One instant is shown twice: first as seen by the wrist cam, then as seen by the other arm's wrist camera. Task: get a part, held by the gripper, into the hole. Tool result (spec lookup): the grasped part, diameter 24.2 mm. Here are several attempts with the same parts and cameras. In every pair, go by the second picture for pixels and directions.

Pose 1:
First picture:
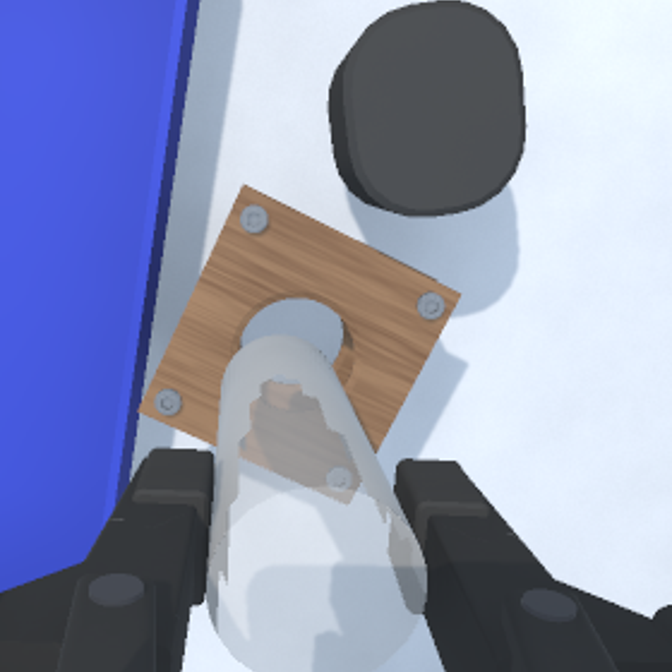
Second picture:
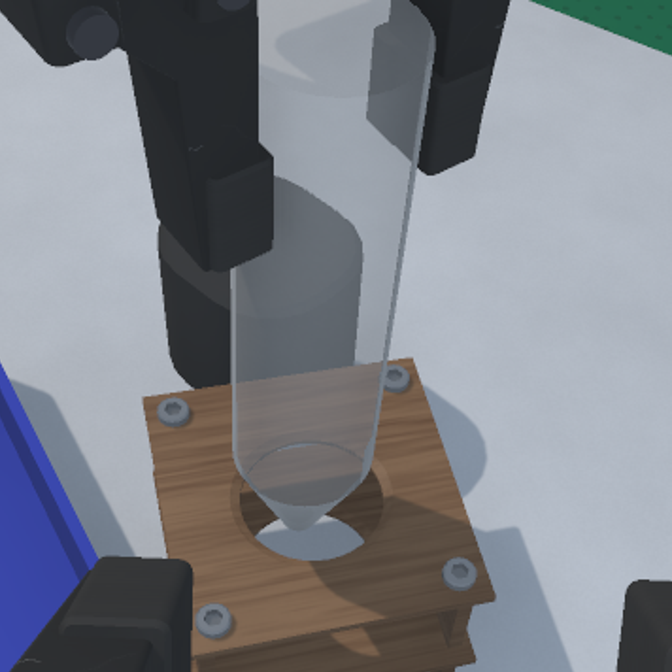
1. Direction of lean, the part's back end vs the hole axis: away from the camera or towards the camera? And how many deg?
Away, 1°
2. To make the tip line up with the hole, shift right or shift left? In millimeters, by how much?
Right, 2 mm

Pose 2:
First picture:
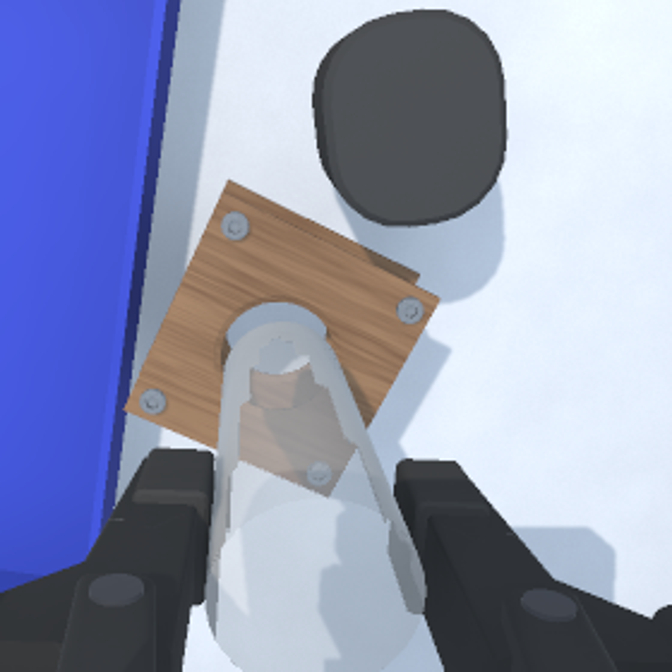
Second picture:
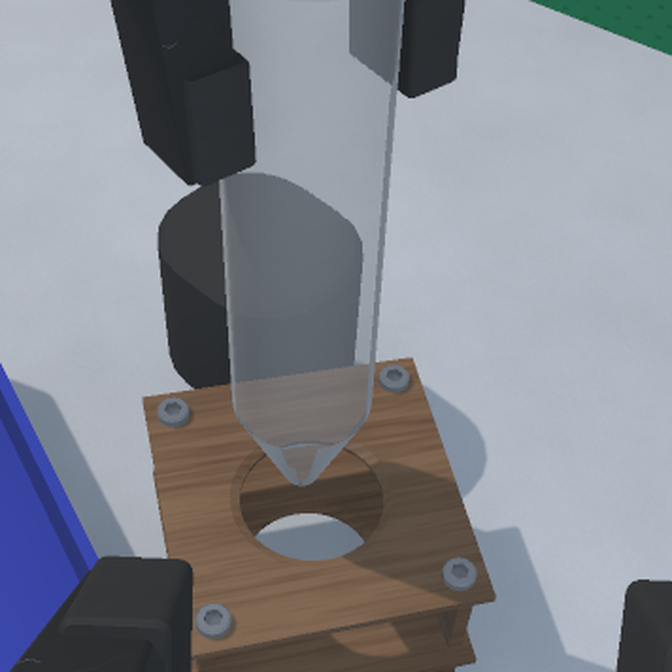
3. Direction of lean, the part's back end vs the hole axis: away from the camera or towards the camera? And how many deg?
Away, 3°
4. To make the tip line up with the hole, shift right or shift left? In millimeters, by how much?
Right, 2 mm

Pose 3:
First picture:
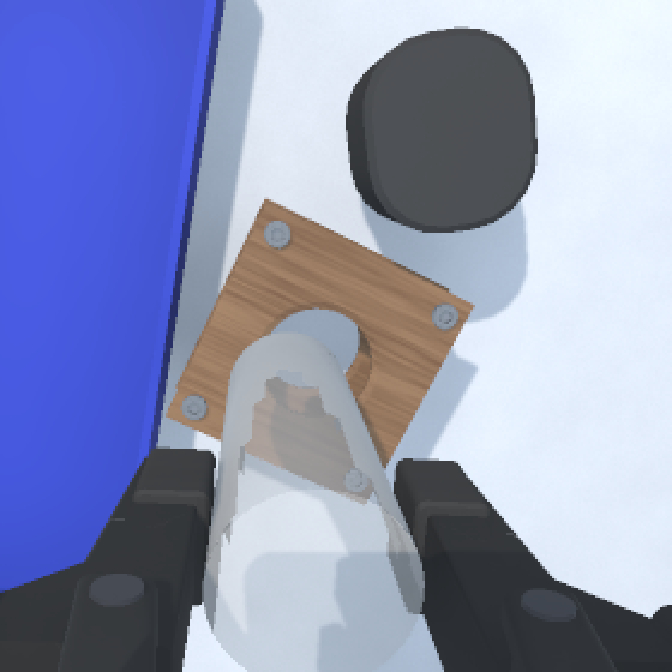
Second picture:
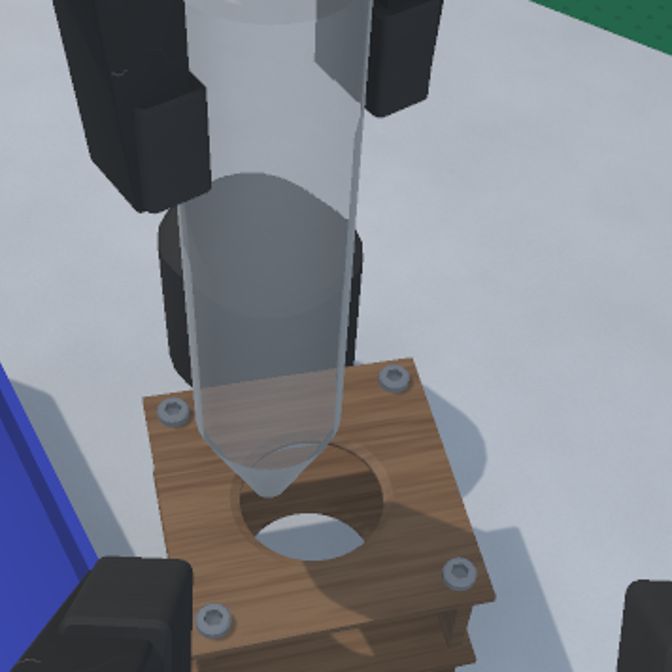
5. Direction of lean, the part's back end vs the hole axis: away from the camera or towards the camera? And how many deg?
0°
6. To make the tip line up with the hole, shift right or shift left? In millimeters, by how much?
Right, 8 mm

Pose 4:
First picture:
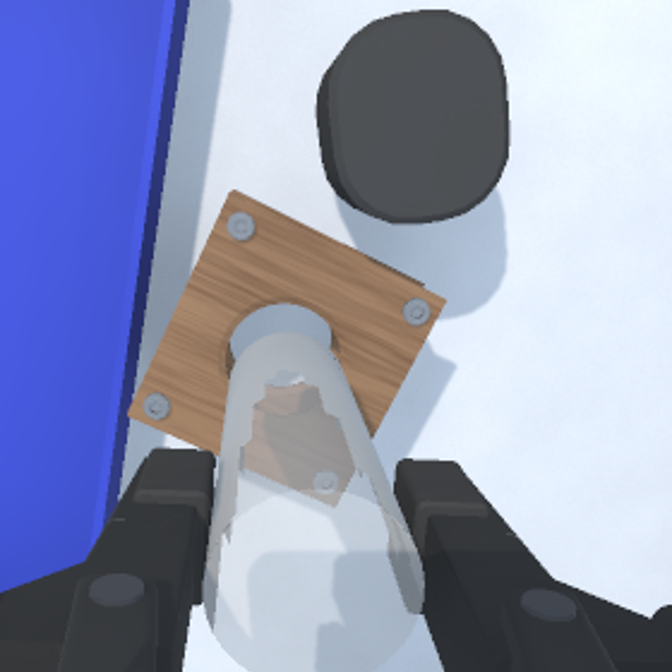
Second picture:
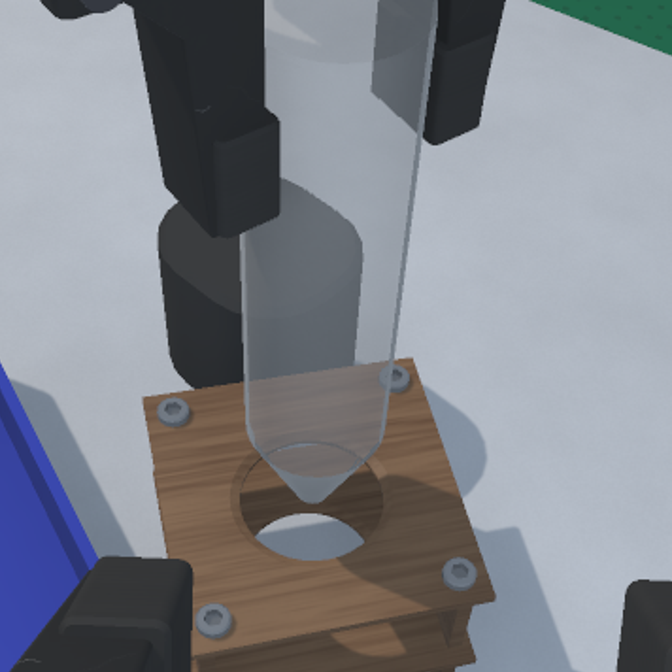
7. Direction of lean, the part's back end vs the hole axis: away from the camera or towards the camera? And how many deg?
0°
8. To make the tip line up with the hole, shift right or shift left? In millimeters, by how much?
0 mm

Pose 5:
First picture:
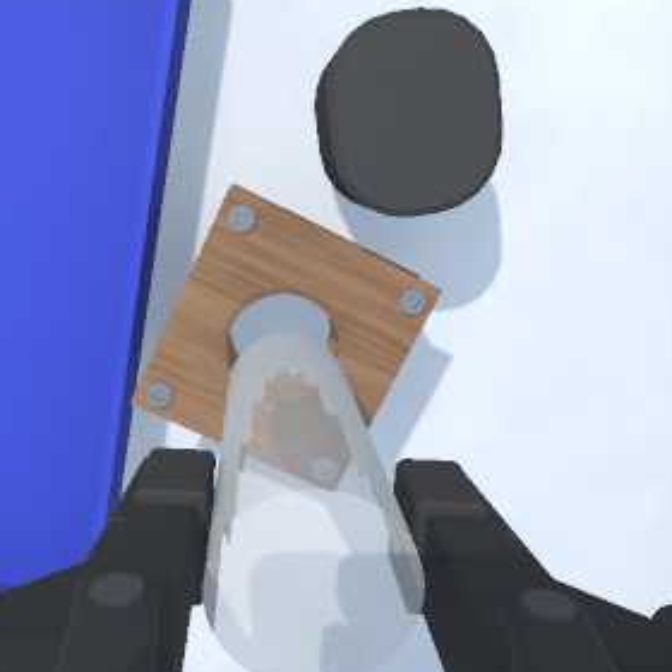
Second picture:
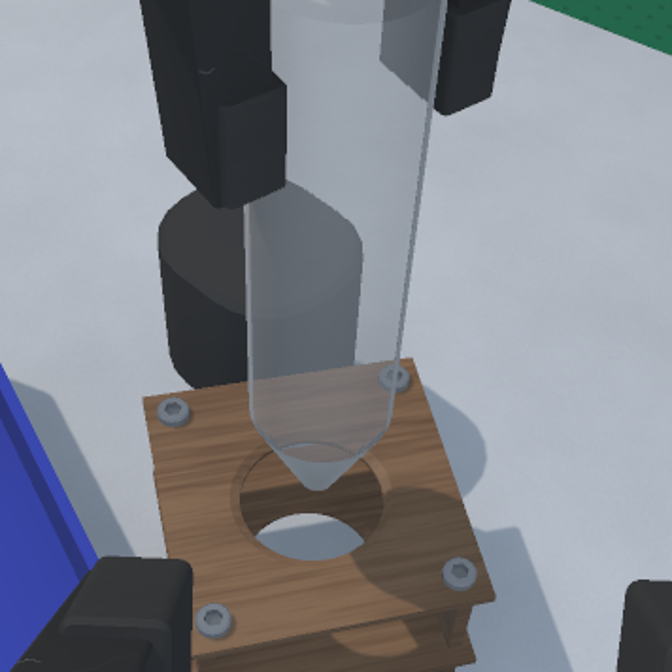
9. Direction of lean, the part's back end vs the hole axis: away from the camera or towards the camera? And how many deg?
0°
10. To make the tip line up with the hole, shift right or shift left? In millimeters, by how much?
Left, 1 mm

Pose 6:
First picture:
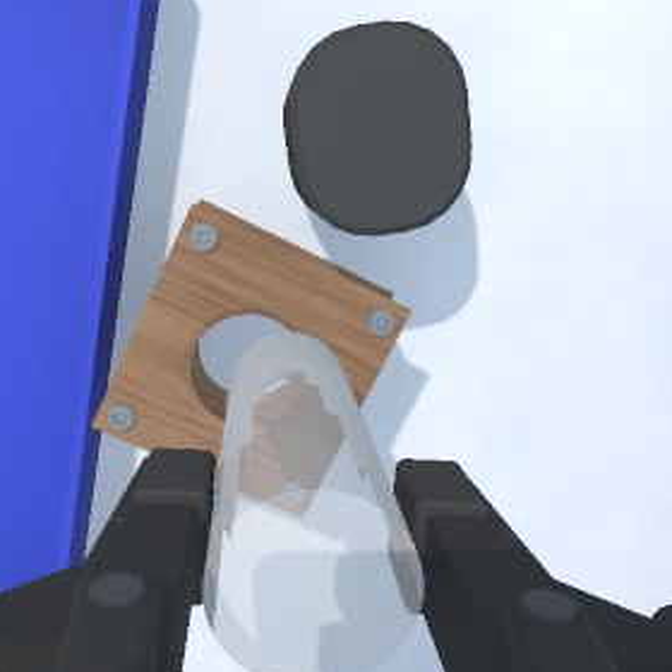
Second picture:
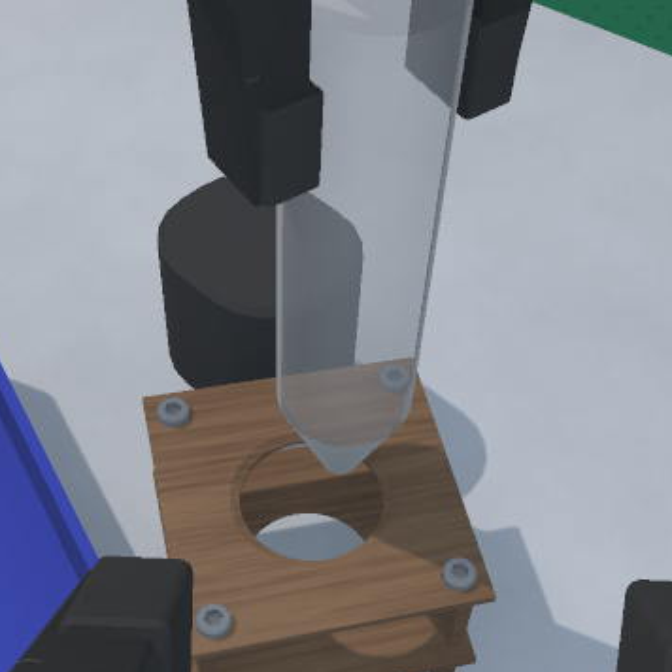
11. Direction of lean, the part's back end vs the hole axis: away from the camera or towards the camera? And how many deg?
0°
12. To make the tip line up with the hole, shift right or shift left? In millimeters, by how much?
Left, 5 mm
